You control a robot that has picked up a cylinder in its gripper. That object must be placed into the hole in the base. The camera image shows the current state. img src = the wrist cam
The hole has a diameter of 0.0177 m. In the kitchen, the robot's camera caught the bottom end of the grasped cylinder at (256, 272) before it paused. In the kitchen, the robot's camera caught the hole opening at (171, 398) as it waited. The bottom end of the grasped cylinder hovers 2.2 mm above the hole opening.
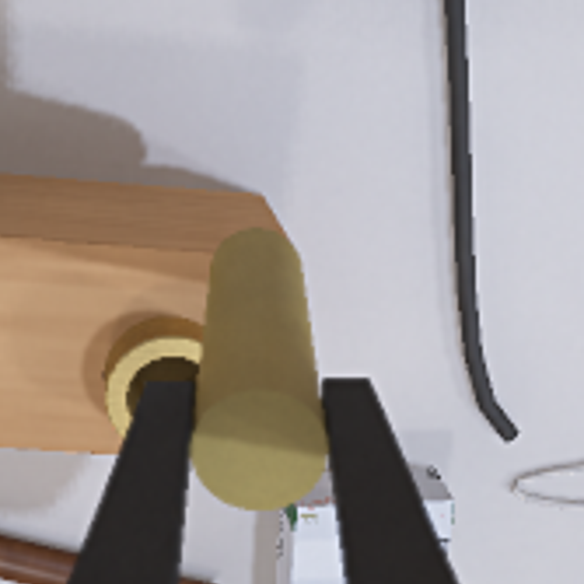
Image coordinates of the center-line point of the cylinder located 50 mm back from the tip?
(258, 377)

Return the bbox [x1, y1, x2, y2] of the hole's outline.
[125, 356, 217, 439]

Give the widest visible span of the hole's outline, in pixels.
91 px

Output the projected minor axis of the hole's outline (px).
83 px

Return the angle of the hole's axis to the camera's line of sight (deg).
24 degrees

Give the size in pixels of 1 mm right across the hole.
5.2

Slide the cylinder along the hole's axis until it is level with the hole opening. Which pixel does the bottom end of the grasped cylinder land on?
(254, 268)

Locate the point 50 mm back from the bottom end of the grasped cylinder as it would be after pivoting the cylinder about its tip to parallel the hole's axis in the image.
(303, 375)

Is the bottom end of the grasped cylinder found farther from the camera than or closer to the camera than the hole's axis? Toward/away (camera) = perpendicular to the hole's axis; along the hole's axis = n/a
Closer

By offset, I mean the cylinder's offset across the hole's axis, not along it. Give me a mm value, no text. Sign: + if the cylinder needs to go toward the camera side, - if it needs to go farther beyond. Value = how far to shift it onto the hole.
-20.8

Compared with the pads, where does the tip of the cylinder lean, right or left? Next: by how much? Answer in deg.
0 degrees

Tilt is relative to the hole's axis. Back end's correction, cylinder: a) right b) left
a

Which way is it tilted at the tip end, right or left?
right
